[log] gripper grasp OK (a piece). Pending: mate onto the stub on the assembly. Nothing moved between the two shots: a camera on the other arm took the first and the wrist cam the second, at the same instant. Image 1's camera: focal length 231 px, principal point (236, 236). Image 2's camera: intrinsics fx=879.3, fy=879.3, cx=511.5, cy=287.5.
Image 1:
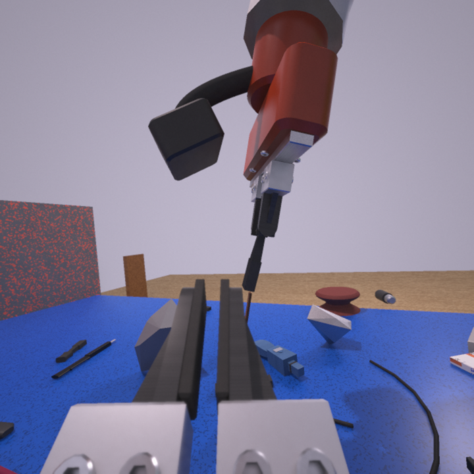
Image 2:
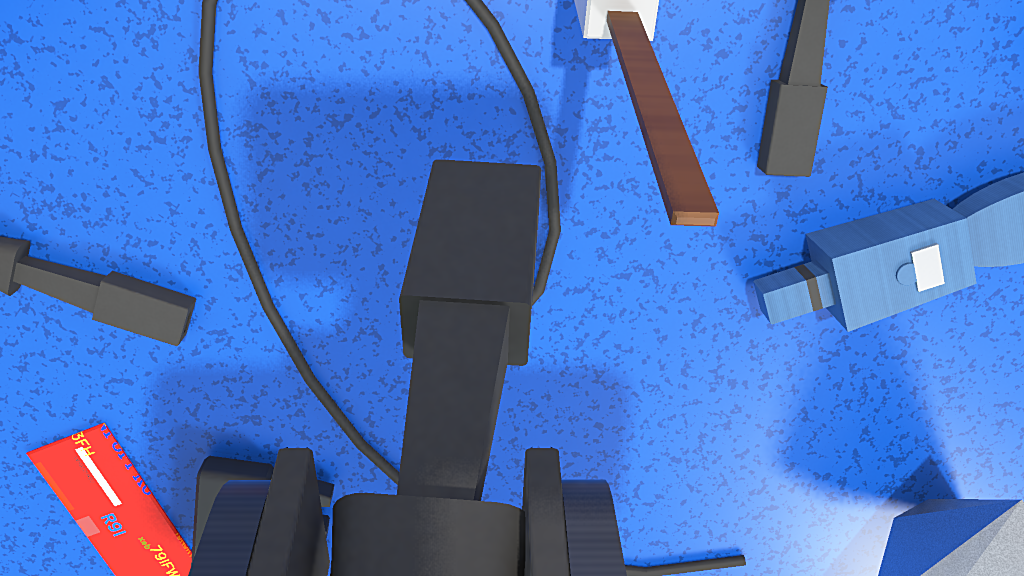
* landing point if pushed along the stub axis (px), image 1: (246, 298)
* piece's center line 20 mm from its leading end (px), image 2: (465, 328)
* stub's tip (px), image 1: (250, 292)
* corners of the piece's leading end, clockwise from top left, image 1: (241, 285), (251, 287), (254, 292), (243, 290)
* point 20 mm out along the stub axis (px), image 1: (254, 267)
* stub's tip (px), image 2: (695, 221)
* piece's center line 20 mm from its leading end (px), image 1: (255, 260)

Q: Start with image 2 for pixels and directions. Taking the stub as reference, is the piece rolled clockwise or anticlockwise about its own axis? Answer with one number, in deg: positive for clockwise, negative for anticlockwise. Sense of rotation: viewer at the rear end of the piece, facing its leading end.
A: -1

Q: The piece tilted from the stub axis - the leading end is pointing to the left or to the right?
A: right

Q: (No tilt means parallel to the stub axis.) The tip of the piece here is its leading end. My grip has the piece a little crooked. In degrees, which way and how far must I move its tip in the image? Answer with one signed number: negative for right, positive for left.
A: 6°

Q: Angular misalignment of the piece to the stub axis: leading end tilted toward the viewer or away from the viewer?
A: toward

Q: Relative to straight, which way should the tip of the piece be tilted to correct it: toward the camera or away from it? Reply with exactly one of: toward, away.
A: away

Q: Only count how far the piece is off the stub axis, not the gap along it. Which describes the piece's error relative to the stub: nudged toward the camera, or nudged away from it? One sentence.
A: It's nudged toward the camera.

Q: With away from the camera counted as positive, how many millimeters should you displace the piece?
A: 13.2 mm
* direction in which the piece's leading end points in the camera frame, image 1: [-0.24, 0.97, 0.05]
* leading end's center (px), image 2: (486, 191)

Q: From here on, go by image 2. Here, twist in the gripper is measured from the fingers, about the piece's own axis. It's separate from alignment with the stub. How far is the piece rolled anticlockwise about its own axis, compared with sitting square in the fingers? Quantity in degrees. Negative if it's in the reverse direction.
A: 0
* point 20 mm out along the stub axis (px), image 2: (736, 334)
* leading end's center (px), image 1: (247, 288)

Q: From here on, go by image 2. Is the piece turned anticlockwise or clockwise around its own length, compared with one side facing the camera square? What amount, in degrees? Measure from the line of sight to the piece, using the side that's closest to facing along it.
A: 7 degrees anticlockwise
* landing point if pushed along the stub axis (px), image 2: (486, 158)

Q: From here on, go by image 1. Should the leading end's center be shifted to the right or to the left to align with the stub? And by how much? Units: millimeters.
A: 2.1 mm right

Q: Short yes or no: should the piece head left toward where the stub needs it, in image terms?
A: No
